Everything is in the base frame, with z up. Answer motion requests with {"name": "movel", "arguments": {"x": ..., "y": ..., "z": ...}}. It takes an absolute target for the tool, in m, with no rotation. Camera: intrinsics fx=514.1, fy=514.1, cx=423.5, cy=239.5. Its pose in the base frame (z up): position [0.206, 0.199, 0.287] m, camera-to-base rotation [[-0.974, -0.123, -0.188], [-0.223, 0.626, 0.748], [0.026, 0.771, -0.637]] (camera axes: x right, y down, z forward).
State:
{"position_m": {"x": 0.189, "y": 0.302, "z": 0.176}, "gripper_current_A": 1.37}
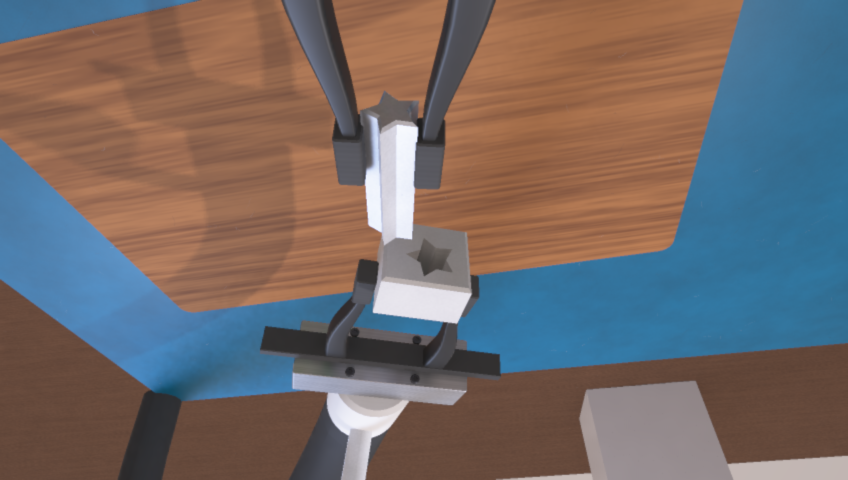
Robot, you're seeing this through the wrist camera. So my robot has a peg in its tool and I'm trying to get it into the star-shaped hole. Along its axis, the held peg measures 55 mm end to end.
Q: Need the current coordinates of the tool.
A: {"x": 0.189, "y": 0.302, "z": 0.176}
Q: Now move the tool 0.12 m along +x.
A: {"name": "movel", "arguments": {"x": 0.309, "y": 0.302, "z": 0.176}}
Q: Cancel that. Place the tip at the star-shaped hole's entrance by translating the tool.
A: {"name": "movel", "arguments": {"x": 0.172, "y": 0.315, "z": 0.177}}
